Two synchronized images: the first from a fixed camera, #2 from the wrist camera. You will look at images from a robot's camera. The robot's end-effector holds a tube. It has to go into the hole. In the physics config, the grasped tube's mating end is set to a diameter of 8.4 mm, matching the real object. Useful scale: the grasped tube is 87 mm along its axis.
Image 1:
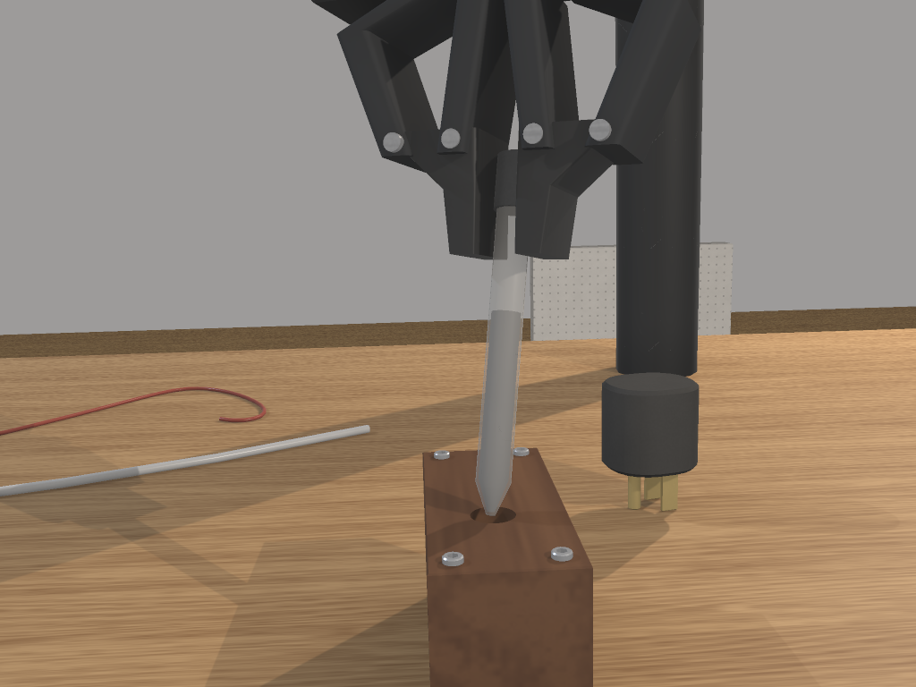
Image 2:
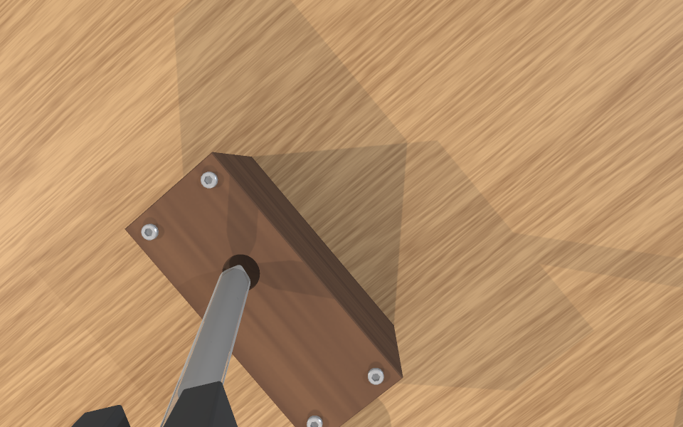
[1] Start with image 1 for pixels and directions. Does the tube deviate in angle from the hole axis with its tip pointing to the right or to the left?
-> left
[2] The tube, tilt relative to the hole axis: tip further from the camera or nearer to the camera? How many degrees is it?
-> nearer, 17°
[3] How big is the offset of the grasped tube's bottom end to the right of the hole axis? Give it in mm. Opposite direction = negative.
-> -1
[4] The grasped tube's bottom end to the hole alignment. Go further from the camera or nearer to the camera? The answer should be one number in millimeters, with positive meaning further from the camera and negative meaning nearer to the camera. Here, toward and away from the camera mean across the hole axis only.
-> +1
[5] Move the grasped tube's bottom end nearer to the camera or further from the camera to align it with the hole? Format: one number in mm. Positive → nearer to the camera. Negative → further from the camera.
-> -1
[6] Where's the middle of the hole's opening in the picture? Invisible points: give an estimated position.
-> (493,514)
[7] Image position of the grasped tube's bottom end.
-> (490,515)
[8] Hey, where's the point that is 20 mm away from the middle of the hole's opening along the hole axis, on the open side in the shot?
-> (491,432)
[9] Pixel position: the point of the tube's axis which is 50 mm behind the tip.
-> (506,304)
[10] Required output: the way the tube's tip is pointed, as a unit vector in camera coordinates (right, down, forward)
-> [-0.08, 0.99, -0.12]
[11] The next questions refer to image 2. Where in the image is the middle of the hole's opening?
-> (240,273)
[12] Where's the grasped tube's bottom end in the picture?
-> (239,268)
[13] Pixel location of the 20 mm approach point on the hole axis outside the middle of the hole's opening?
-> (218,291)
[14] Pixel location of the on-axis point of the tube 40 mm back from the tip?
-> (206,365)
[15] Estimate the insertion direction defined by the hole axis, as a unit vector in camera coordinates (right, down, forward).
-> [0.05, -0.09, 0.99]
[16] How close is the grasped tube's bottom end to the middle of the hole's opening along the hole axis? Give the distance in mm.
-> 0 mm
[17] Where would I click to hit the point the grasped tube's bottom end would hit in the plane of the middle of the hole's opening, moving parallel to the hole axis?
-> (239,267)
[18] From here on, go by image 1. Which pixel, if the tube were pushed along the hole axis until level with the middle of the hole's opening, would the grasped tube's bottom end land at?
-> (490,517)
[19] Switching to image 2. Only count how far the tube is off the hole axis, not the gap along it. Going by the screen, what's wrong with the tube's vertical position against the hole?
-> It's high
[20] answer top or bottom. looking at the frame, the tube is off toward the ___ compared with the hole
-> top
